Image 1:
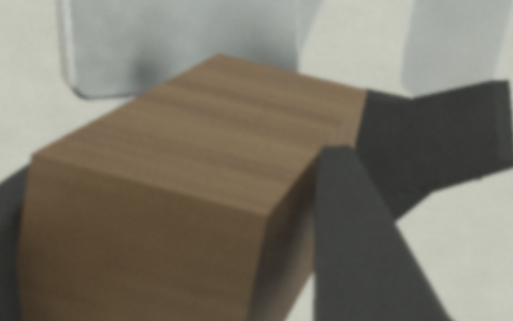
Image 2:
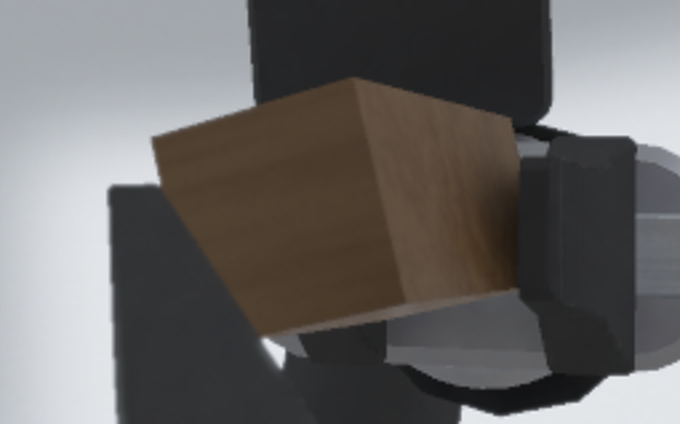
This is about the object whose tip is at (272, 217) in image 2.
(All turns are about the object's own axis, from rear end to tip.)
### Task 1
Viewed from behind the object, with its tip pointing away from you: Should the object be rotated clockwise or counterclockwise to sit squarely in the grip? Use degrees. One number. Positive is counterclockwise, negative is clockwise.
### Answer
+14
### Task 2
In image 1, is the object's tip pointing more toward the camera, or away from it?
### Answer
away
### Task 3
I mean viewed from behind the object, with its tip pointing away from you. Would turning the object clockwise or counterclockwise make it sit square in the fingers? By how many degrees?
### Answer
counterclockwise, 14°
